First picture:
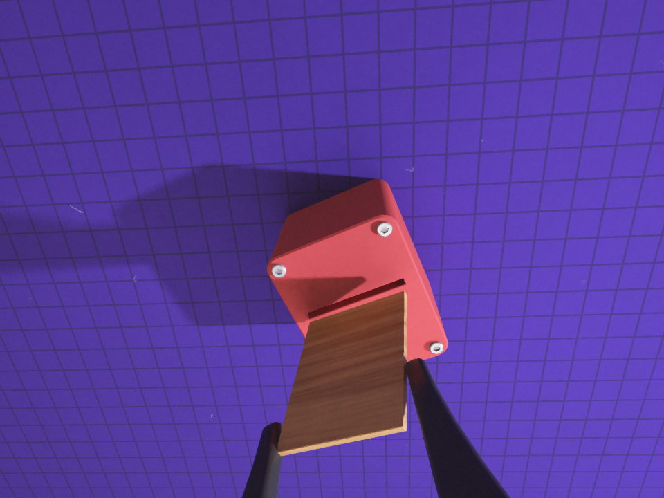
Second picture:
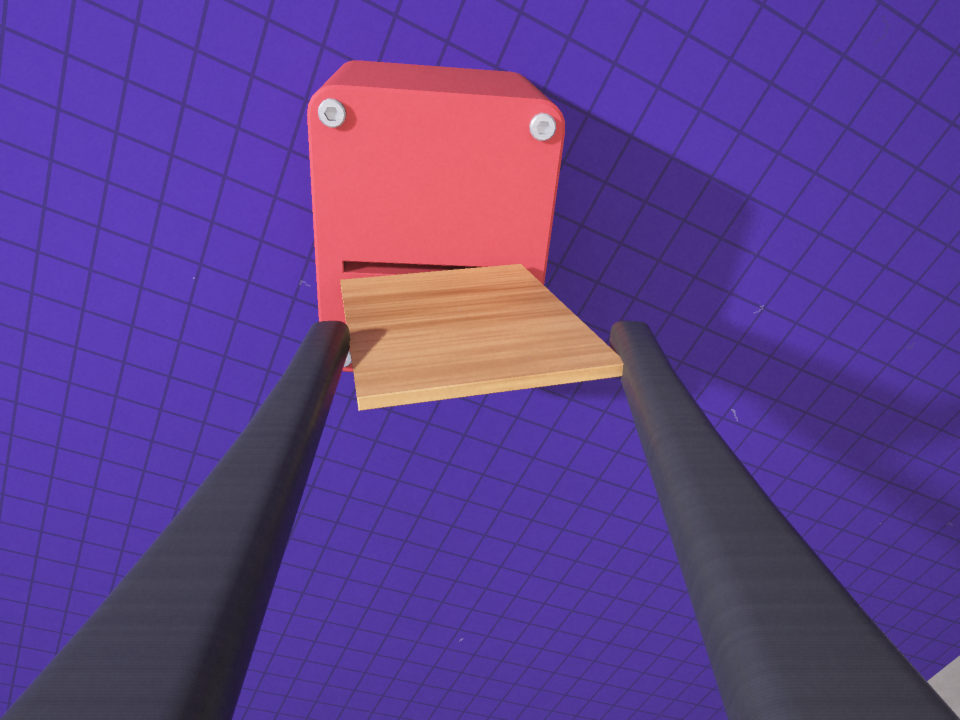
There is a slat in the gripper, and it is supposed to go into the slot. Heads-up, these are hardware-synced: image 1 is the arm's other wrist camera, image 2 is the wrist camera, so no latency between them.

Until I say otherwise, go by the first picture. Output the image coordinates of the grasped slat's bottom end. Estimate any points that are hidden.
(356, 308)

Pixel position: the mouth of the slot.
(354, 299)

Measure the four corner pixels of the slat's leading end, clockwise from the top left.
(309, 321), (404, 290), (406, 294), (312, 325)

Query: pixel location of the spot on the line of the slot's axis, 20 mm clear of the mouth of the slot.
(354, 327)

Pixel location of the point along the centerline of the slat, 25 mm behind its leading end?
(349, 355)

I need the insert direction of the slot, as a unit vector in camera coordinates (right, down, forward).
[0.05, -0.42, 0.91]

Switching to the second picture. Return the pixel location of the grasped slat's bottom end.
(433, 276)

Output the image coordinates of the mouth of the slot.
(434, 270)

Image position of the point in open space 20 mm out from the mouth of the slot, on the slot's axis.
(435, 306)

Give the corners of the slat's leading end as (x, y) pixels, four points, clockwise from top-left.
(340, 279), (520, 263), (520, 272), (341, 289)

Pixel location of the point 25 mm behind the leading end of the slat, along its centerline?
(454, 312)

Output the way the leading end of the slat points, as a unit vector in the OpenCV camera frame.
[-0.24, -0.41, 0.88]

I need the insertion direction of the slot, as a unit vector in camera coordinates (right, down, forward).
[-0.08, -0.51, 0.86]

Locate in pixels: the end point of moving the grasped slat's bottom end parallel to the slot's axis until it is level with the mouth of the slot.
(432, 266)

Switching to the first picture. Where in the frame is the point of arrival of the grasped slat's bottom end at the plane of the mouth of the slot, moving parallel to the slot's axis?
(356, 301)

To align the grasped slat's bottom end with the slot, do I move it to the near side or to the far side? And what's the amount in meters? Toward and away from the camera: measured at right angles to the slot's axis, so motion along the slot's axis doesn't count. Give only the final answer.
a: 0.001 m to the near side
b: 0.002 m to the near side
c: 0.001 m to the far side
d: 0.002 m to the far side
a

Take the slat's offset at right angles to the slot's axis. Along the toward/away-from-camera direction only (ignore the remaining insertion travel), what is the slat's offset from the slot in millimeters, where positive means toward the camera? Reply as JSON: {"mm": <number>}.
{"mm": -1}

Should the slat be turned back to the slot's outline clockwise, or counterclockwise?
clockwise

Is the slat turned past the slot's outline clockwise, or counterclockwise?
counterclockwise

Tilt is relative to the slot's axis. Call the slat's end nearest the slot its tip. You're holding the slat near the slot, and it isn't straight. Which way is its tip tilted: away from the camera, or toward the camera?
toward

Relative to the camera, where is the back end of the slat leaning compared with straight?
Away from the camera

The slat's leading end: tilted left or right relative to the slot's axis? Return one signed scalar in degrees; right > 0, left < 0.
6
